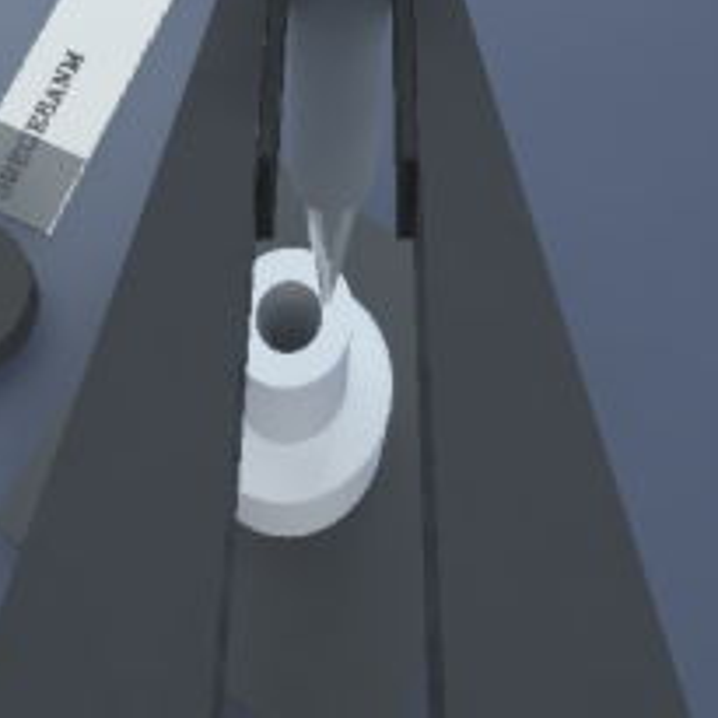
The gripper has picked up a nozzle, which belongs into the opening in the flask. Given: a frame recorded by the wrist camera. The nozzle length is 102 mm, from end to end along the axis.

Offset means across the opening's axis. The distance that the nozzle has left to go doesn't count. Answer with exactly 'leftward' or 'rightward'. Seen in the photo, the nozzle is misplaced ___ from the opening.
rightward
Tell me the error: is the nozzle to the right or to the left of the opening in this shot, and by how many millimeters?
To the right, 3.9 millimeters
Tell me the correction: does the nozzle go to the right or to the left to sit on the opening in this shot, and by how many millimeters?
To the left, 3.9 millimeters
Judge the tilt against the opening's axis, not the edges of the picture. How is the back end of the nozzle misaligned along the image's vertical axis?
Tilted up
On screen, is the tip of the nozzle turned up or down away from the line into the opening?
down
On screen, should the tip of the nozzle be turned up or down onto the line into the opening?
up
